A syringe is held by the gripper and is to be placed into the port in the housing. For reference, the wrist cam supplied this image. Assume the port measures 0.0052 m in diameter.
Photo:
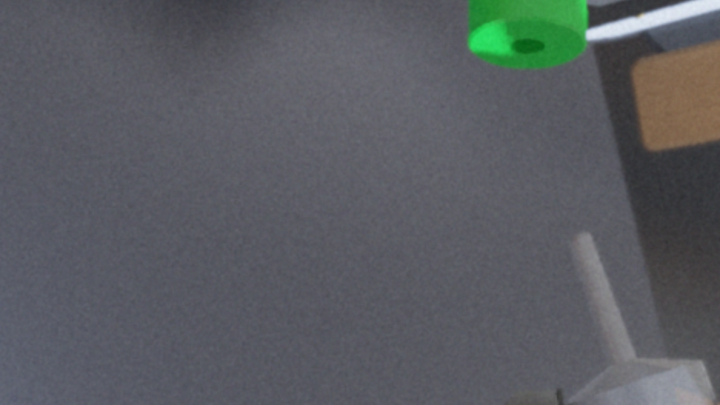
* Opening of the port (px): [527, 46]
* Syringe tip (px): [578, 236]
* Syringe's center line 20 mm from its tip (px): [626, 376]
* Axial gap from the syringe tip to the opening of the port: 29 mm
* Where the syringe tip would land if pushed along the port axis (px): [575, 38]

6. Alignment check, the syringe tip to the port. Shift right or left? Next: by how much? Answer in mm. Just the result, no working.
Left, 7 mm

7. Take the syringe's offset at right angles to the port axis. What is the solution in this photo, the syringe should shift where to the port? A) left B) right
A

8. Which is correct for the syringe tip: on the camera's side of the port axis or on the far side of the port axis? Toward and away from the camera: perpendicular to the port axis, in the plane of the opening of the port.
Camera's side

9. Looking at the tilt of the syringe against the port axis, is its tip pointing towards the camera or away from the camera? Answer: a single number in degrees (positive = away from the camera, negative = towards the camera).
+1
